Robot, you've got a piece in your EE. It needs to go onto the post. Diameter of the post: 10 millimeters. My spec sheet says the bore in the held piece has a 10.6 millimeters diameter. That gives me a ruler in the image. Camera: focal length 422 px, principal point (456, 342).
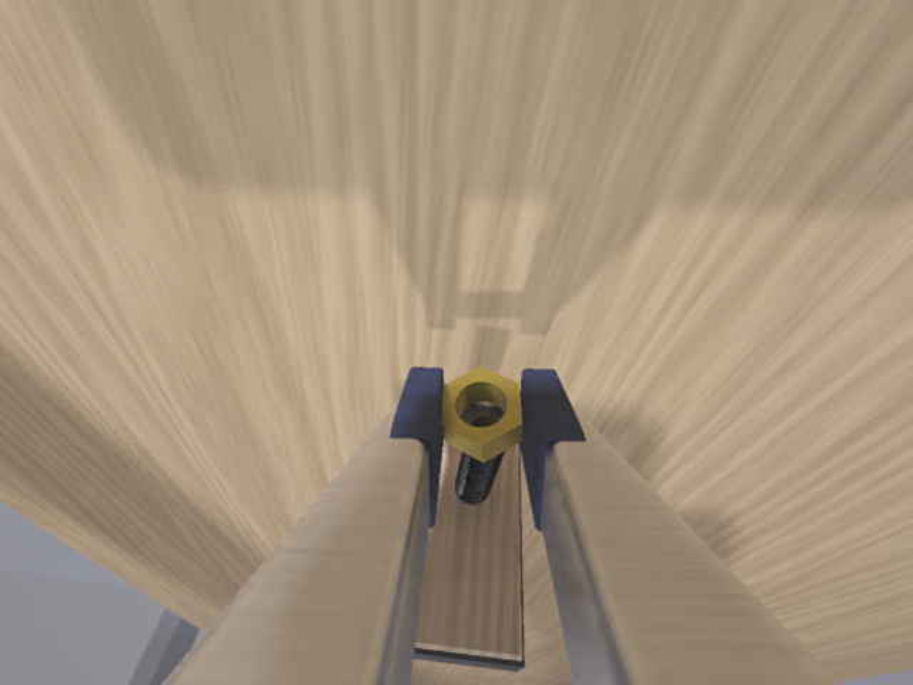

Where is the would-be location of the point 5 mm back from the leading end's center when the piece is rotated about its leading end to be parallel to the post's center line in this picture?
(486, 409)
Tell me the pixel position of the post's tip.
(489, 431)
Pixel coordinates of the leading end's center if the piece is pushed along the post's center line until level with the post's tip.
(480, 430)
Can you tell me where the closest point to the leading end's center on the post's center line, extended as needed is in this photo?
(491, 424)
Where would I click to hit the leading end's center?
(483, 422)
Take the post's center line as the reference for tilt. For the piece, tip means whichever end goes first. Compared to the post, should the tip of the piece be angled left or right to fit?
Left.
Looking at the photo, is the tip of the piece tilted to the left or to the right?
To the right.
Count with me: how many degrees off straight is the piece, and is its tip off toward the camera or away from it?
10 degrees, away from the camera.
